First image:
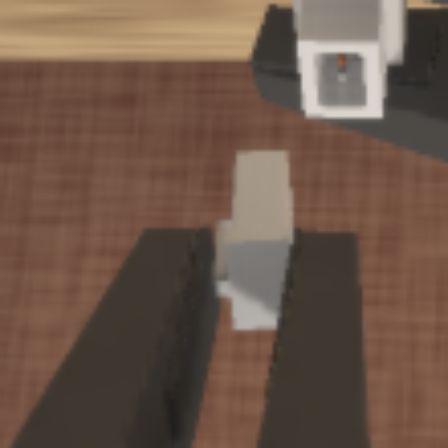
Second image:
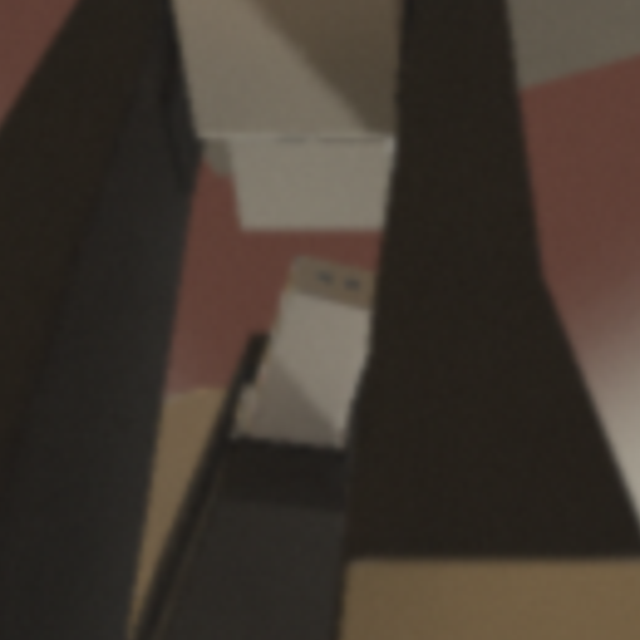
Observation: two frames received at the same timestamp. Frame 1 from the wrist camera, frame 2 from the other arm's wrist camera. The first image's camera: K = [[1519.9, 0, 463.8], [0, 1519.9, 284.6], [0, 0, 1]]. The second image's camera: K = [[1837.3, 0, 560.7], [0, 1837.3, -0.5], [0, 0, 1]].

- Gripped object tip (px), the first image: (264, 183)
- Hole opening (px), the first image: (340, 80)
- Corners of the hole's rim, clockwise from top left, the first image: (313, 52), (363, 53), (367, 107), (318, 106)
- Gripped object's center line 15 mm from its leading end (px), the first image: (261, 277)
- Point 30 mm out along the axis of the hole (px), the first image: (313, 339)
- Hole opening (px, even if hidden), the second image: (324, 190)
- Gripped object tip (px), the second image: (338, 280)
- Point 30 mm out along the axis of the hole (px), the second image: (360, 484)
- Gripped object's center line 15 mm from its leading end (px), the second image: (291, 427)
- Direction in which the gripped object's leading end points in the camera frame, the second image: [0.30, -0.84, -0.46]
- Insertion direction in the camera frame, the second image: [-0.02, -0.81, -0.58]
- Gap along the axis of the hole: 13.9 mm
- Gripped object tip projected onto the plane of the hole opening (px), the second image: (320, 136)
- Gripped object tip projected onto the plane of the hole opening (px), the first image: (279, 72)
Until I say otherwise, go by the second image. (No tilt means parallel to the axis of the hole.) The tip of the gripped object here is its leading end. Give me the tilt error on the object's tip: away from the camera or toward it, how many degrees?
Away from the camera, 3°
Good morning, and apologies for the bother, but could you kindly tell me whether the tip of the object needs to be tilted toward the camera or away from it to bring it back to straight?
Toward
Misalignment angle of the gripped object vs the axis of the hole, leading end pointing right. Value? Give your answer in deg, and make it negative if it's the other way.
+19
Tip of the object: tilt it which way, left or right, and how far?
19° to the left
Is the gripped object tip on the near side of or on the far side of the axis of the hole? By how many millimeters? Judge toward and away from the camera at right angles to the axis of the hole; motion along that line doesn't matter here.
Far side, 5.7 mm
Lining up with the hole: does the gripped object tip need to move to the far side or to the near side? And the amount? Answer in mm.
Near side, 5.7 mm
